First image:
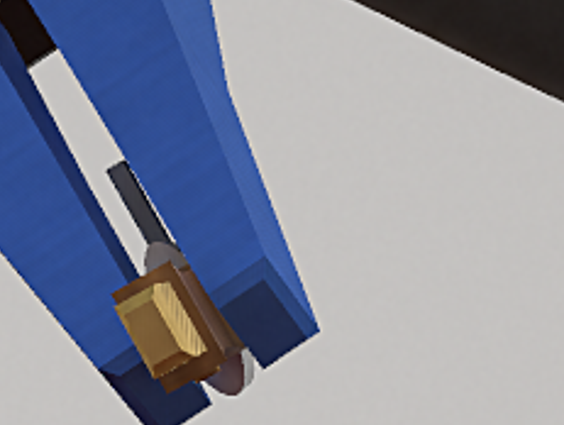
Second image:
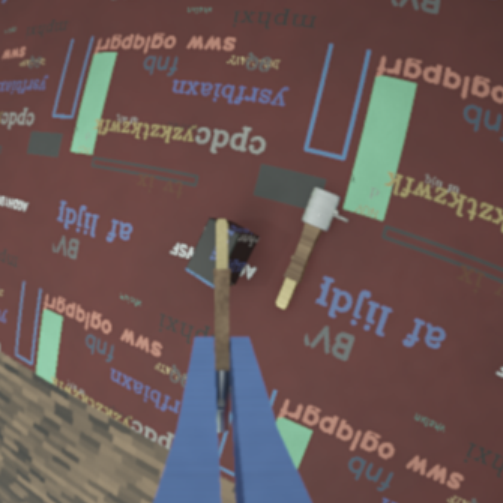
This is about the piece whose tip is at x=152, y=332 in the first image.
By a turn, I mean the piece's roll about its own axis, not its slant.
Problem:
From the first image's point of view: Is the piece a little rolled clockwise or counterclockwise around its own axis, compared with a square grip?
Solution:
clockwise
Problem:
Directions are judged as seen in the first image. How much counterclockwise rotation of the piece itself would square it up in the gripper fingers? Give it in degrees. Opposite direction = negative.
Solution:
5
